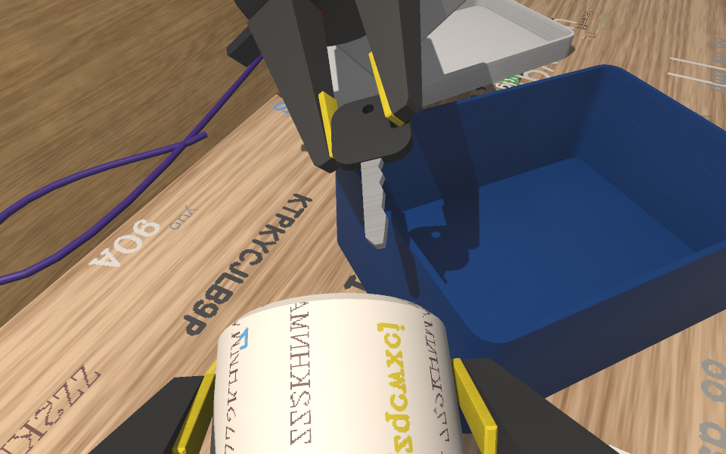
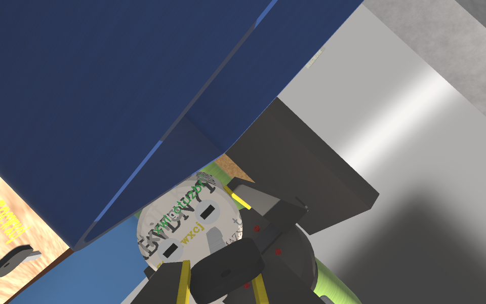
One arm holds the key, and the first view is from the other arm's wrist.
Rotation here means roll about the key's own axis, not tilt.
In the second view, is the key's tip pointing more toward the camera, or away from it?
away
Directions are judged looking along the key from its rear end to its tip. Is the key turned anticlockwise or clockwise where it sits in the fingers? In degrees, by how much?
anticlockwise, 23°
